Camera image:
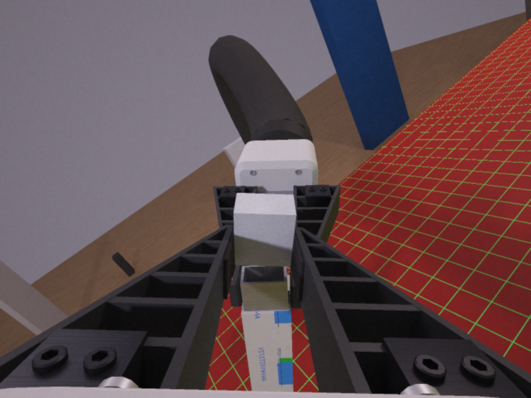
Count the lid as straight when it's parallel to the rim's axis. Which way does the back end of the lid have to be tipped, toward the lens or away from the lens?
Away from the lens
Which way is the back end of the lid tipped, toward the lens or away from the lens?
Toward the lens
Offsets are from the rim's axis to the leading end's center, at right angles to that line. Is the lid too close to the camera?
No.
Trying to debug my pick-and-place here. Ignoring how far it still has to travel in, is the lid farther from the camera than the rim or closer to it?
Farther
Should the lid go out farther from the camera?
No
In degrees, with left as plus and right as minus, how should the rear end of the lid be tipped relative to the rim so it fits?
+5°
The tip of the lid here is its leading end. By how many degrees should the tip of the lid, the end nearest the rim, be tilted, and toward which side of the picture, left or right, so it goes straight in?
5° to the right
